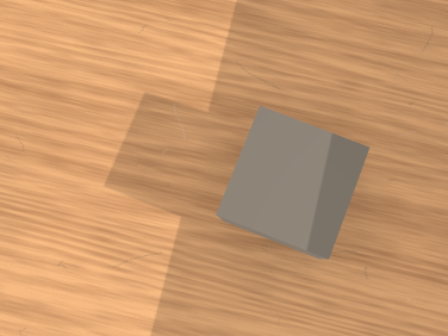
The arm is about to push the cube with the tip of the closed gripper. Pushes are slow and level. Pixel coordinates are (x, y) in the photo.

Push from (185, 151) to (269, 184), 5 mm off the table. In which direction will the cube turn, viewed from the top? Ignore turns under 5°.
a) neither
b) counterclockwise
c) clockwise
a

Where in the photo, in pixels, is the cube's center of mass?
(291, 187)

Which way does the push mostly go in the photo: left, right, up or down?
right
